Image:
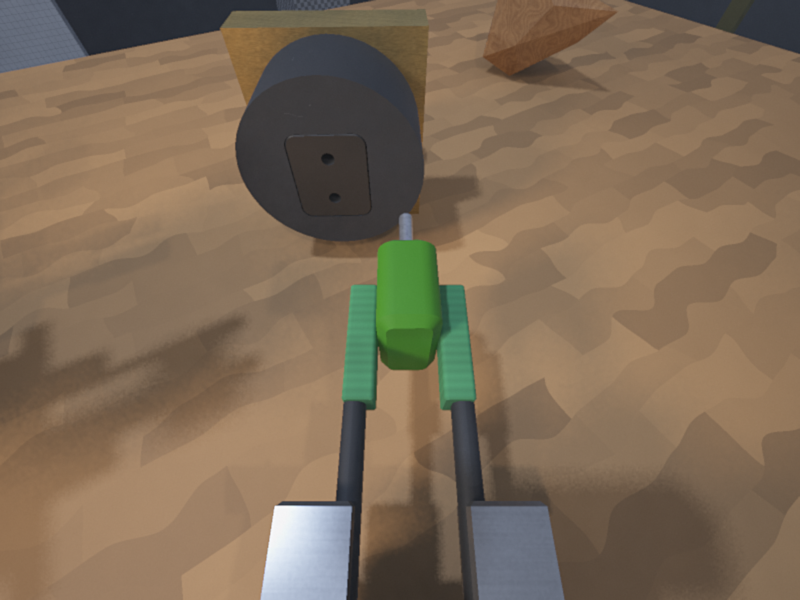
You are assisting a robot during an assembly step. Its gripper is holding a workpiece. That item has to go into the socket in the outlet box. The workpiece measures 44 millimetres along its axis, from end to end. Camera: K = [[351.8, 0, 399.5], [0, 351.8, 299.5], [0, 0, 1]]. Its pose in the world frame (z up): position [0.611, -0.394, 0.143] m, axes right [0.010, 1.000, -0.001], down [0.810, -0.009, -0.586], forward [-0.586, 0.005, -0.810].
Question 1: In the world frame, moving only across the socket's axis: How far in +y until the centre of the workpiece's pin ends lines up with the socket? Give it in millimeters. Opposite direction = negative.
-29.9
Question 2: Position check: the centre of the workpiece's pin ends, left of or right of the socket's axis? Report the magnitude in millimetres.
Right, 29.4 mm
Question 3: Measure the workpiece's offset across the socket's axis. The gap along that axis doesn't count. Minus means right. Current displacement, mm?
-29.4 mm
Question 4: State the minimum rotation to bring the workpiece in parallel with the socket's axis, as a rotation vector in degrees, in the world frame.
[0, -4, 1]
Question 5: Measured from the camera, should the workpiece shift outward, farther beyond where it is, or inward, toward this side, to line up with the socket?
Outward
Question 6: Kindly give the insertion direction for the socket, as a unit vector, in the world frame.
[-1.00, -0.02, 0.00]
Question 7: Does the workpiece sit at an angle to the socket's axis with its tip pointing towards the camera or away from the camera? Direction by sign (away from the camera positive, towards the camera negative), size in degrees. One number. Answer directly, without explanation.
-5
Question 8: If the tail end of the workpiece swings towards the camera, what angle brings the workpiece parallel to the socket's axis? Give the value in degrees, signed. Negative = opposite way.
5
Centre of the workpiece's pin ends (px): (405, 236)
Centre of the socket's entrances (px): (331, 179)
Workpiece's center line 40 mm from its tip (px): (408, 338)
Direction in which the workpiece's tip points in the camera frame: [-0.01, -0.85, 0.52]
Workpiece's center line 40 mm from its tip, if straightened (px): (410, 333)
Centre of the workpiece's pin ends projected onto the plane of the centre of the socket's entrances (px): (401, 172)
